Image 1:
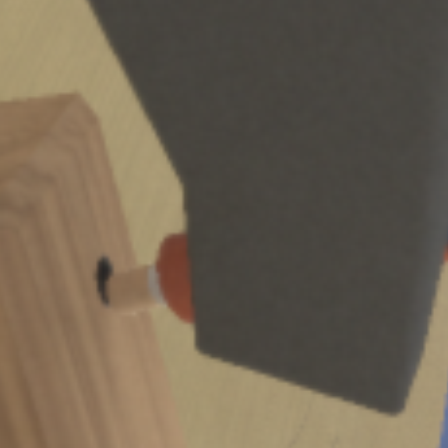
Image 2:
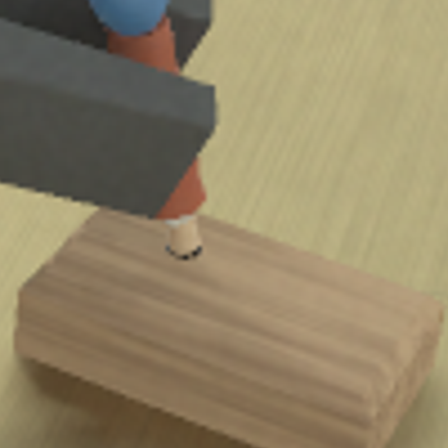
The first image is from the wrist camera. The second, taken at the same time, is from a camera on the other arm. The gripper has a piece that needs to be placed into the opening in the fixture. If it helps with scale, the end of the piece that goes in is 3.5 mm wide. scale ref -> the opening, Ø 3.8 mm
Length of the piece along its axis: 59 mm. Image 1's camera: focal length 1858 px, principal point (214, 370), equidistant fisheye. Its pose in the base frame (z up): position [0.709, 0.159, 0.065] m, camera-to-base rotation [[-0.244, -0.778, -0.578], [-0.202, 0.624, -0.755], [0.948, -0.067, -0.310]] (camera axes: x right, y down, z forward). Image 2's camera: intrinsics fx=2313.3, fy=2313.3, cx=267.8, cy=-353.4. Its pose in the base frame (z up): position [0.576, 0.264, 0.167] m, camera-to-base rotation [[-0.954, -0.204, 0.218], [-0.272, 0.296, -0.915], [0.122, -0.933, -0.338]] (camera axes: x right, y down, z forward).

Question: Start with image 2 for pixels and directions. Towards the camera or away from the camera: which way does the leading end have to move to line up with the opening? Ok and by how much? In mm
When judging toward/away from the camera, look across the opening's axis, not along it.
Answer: Away, 1 mm

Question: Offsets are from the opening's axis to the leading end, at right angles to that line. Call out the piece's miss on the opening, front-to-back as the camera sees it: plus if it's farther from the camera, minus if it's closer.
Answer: -1 mm

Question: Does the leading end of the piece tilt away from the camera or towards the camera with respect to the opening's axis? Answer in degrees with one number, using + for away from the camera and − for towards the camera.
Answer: +4

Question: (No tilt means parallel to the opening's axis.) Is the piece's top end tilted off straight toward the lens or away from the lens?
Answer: Toward the lens, 4 degrees.

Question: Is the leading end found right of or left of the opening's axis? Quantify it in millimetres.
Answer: 0 mm

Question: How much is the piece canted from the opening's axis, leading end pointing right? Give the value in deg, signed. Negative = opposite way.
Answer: +16

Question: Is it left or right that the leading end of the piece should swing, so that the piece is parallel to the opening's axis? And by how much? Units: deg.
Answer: Left, 16 degrees
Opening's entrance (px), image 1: (105, 281)
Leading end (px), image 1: (119, 294)
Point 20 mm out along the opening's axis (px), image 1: (343, 260)
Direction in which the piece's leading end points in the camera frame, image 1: [-0.82, 0.17, 0.55]
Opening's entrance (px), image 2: (183, 247)
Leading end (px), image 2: (184, 245)
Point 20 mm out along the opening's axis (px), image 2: (202, 98)
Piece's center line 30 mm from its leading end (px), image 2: (136, 25)
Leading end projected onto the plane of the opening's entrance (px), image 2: (183, 255)
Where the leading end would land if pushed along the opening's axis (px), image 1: (103, 295)
